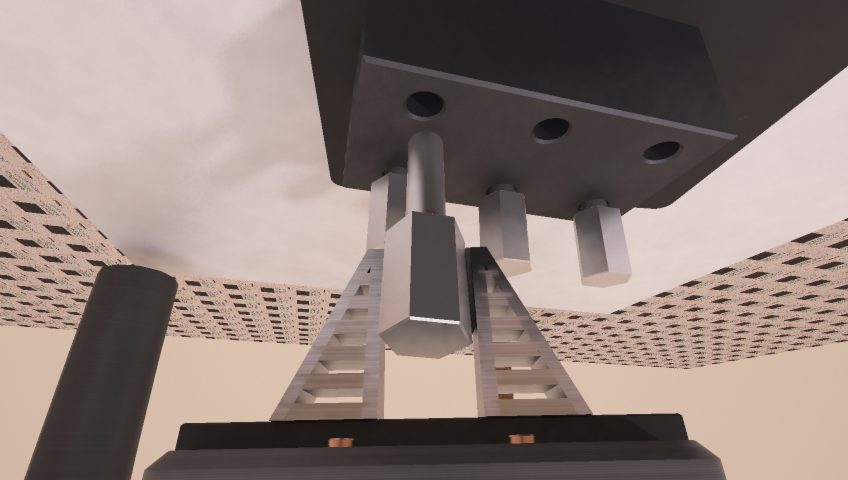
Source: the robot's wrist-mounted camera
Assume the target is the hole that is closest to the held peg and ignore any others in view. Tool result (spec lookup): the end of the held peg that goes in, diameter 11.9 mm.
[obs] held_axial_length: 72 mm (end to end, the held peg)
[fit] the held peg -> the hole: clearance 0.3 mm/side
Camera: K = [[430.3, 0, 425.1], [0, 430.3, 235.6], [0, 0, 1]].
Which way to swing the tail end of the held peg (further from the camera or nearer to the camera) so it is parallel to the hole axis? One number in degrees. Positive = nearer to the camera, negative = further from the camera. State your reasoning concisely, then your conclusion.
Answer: If it were straight, the held peg would be seen about 53° from end-on
It's seen about 39° from end-on
Its tail end leans 53 - 39 = 14° nearer to the camera, so its tip points further from the camera
=> -14
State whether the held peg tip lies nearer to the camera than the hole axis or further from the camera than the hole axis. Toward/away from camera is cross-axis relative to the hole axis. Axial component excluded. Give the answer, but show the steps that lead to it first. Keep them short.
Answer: Tip at [425, 145], hole at [424, 106]
Gap along the axis ≈ 10.8 mm
Pushed straight in, it lands at [426, 120]
Its miss has a component of 13.5 px further from the camera
Scale that way ≈ 1.97 px/mm
Offset = 13.5 / 1.97 = 6.9 mm
=> Further
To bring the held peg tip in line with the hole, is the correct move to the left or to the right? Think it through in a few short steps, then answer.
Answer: Tip at [425, 145], hole at [424, 106]
Gap along the axis ≈ 10.8 mm
Pushed straight in, it lands at [426, 120]
Its miss has a component of 2.0 px to the right
Scale that way ≈ 2.89 px/mm
Offset = 2.0 / 2.89 = 0.7 mm
=> Left
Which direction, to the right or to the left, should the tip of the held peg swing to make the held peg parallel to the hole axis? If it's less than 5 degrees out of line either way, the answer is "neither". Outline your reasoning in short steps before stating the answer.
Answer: Tip at [425, 145]
50 mm back along its center line: [425, 263]
If it were straight, that would be at [422, 284]
The difference has a component of 2.5 px to the right
At about 3.55 px/mm, that's 2.5 / 3.55 = 0.7 mm
Its tail end leans asin(0.7 / 50) = 1° that way, so its tip points to the left
=> neither
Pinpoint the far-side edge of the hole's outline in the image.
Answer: [424, 119]
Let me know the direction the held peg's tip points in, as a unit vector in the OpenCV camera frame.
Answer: [0.00, -0.77, 0.64]
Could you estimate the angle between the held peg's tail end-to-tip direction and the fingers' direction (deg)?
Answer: 12 degrees
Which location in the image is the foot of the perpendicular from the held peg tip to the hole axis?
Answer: [423, 132]
